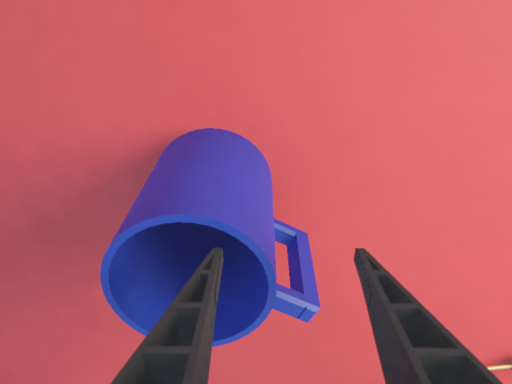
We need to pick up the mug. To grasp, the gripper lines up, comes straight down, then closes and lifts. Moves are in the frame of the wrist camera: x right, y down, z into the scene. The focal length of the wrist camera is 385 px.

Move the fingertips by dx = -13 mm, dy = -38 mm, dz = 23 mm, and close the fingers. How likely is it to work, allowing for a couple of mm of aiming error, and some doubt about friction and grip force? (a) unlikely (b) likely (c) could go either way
a

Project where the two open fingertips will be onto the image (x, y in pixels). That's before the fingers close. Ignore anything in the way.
(198, 162) and (312, 162)

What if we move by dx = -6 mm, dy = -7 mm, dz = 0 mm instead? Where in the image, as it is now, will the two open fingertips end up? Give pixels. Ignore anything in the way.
(208, 235) and (339, 235)

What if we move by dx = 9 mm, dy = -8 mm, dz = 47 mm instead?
(247, 223) and (347, 223)

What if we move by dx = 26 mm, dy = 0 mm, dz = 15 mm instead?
(284, 248) and (404, 248)

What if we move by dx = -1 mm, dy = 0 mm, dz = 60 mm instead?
(229, 236) and (323, 236)
